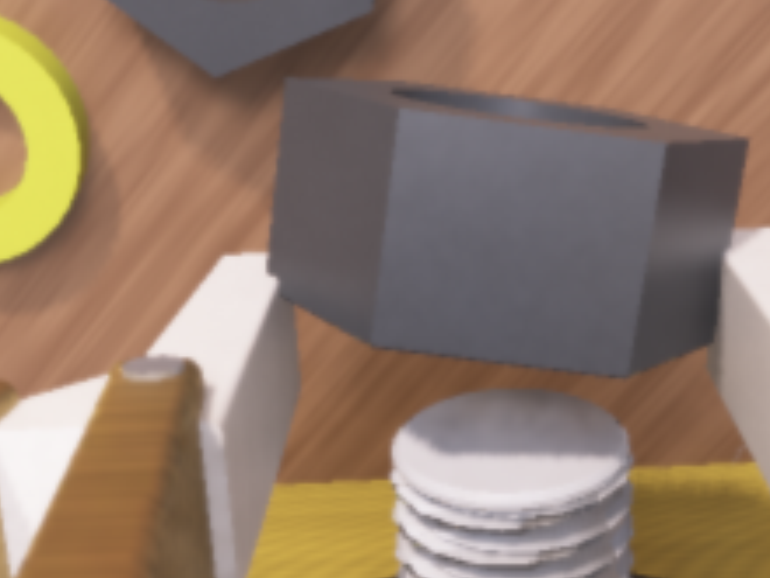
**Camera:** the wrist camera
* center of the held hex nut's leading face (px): x=489, y=317
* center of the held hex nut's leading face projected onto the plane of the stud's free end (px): x=493, y=409
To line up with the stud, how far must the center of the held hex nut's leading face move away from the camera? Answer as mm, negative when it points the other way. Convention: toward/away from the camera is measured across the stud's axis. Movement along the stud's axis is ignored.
-6.0
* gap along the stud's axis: 10.1 mm
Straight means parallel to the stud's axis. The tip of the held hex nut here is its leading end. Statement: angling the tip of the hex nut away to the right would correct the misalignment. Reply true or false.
true
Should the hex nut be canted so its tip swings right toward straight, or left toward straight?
Right
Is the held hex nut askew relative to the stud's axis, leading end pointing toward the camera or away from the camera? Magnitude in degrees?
12° toward
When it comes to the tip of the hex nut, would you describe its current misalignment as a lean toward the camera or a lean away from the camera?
Toward
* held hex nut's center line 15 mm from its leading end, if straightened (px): x=483, y=170
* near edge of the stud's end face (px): x=512, y=493
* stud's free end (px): x=509, y=437
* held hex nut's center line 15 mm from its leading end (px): x=511, y=164
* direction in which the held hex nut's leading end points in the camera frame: [-0.13, 0.96, 0.24]
